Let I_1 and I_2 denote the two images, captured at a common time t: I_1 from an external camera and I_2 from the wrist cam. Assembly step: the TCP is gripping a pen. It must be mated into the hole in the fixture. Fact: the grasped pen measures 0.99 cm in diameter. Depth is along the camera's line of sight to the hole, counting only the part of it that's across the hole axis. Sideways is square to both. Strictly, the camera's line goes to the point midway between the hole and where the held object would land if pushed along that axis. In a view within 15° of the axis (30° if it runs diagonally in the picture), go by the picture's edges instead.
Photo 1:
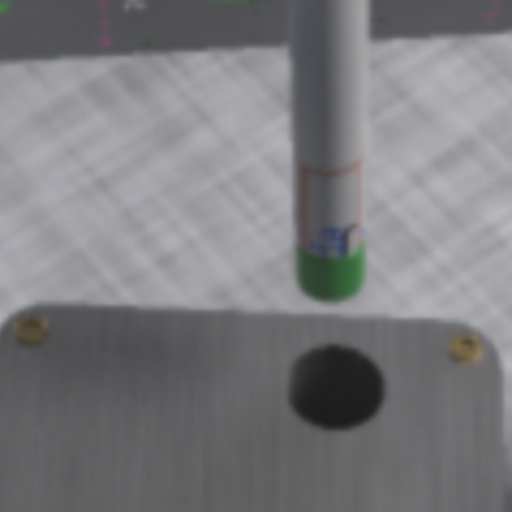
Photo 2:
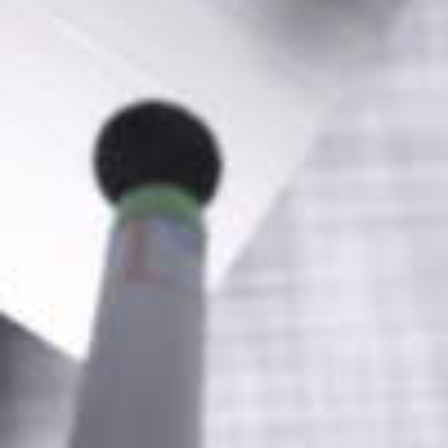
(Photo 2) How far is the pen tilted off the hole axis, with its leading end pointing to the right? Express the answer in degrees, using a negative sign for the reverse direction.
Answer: -6

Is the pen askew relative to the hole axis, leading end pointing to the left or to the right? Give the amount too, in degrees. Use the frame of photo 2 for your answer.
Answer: 6 degrees left
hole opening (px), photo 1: (335, 387)
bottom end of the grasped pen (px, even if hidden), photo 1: (330, 280)
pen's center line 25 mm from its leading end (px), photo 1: (329, 158)
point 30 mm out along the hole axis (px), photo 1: (348, 273)
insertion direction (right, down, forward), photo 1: [-0.02, 0.52, 0.85]
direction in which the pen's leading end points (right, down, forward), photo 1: [0.04, 0.61, 0.79]
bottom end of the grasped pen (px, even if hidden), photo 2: (159, 230)
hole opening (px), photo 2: (156, 164)
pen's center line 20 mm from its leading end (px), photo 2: (151, 301)
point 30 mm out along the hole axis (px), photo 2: (105, 252)
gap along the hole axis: 23 mm
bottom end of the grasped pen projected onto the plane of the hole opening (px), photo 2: (193, 165)
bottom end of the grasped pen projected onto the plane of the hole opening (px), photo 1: (320, 367)

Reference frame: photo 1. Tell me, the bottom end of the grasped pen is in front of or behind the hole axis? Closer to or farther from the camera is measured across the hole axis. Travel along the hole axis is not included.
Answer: behind

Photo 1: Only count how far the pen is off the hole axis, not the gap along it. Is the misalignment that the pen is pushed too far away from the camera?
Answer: Yes
